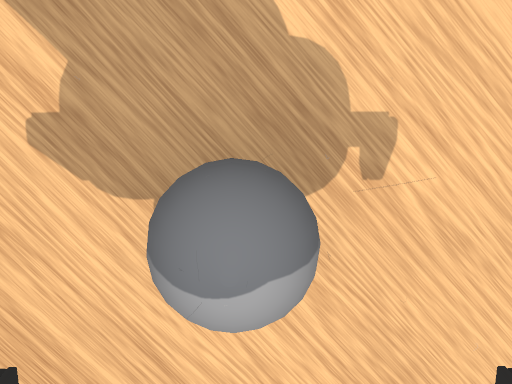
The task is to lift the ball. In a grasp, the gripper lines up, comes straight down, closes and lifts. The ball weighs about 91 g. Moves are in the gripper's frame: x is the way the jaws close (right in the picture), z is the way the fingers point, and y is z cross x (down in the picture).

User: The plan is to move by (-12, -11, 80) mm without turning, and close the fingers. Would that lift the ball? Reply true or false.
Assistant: true

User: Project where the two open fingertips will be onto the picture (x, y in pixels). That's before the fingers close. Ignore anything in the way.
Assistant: (82, 226) and (366, 225)

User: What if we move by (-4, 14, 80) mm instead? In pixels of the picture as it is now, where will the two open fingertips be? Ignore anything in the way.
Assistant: (107, 288) and (383, 287)
